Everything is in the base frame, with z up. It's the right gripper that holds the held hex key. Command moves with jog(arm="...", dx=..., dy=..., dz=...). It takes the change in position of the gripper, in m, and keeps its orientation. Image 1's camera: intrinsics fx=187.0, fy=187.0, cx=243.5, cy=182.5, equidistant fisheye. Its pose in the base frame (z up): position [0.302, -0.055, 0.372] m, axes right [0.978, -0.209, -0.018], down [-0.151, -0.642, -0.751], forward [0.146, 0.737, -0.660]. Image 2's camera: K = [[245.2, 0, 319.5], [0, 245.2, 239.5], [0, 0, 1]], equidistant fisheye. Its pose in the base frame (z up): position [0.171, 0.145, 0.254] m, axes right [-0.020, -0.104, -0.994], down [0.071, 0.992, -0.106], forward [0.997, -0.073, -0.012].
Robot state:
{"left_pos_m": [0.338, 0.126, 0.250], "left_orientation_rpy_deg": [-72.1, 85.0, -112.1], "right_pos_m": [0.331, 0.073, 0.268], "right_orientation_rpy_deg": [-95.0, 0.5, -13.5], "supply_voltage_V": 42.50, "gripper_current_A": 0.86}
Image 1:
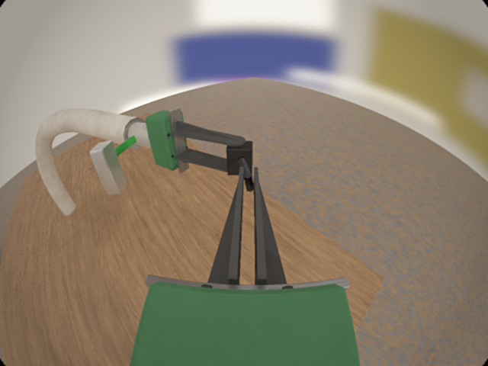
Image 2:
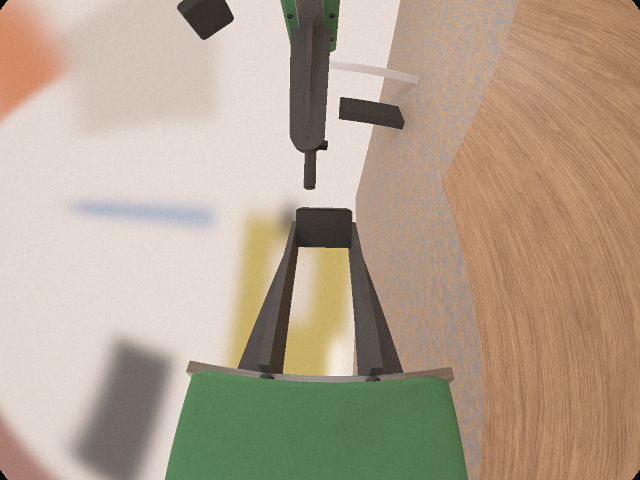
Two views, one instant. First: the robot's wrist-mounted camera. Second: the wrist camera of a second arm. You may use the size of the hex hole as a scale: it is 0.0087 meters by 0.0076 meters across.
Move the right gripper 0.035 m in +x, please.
jog(arm="right", dx=0.035, dy=0.000, dz=0.000)
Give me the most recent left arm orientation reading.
[-72.1, 85.0, -112.1]
